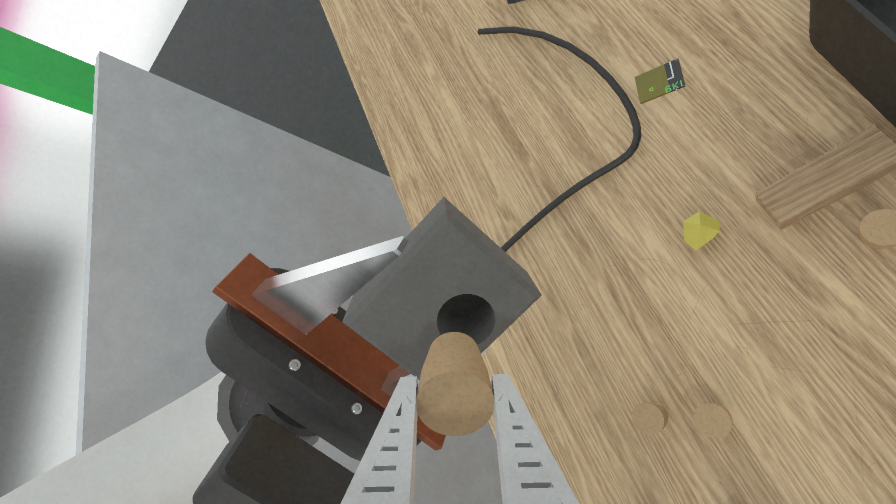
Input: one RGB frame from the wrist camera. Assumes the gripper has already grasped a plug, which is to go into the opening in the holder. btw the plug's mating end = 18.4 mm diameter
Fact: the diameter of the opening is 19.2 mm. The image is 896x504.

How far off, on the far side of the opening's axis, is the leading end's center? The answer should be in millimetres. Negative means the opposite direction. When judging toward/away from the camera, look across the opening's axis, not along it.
2.5

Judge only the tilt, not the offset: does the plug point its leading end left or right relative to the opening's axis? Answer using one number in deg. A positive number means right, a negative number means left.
3

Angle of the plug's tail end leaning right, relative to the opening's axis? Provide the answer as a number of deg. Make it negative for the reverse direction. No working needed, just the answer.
-3

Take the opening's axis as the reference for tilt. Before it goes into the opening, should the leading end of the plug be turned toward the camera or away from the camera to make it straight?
away
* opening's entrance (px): (466,321)
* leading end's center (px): (454,353)
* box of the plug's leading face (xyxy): [429, 332, 478, 374]
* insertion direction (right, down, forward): [-0.05, -0.30, 0.95]
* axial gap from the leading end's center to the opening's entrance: 14.6 mm
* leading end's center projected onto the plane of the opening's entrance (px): (451,330)
